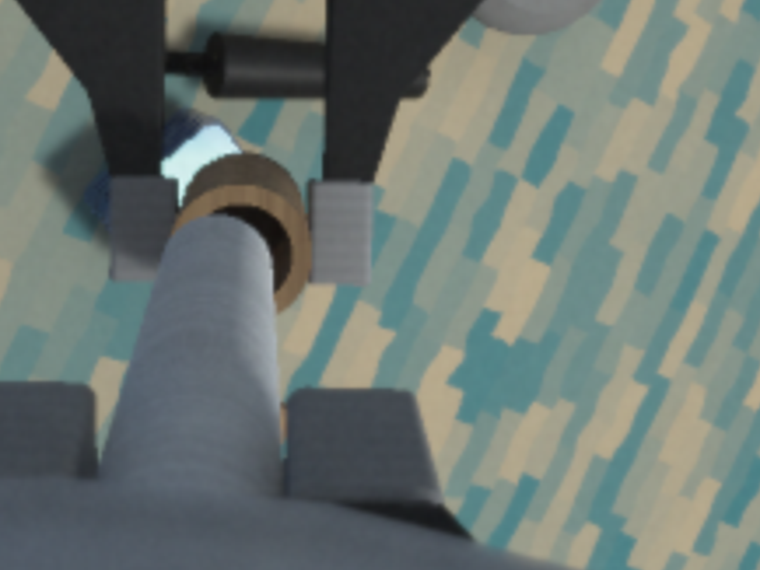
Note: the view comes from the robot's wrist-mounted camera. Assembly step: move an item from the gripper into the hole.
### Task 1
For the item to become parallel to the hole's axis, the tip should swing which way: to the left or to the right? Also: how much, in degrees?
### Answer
0°
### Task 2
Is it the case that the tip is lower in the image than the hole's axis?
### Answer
no
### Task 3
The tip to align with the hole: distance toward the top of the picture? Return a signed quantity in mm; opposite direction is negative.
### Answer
-1.9
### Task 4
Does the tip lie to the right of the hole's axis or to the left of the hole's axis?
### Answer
left
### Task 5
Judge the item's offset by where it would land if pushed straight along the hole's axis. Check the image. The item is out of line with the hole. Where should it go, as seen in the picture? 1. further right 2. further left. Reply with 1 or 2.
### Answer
1
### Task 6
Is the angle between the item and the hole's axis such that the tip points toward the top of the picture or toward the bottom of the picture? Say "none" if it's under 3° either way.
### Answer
none
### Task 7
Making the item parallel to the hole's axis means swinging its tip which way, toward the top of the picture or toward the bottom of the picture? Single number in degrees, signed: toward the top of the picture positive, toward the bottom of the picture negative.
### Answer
0
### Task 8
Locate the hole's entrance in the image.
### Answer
(240, 255)
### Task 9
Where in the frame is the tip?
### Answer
(216, 266)
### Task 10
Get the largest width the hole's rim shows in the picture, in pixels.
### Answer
105
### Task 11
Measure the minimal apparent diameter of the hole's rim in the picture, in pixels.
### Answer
101
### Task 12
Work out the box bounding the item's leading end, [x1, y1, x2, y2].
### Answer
[175, 225, 258, 306]
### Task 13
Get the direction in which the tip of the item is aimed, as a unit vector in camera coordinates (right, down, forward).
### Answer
[-0.01, -0.17, 0.99]
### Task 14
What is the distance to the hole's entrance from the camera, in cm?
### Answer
17.7 cm
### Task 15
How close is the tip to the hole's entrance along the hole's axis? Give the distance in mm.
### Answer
Can't tell exactly from nearly end-on: roughly 3 to 22 mm. A side view would settle it.
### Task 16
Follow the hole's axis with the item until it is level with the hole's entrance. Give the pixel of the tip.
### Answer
(219, 241)
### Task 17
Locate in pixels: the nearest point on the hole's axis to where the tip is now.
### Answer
(239, 281)
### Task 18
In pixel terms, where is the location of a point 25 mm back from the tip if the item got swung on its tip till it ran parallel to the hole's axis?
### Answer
(210, 322)
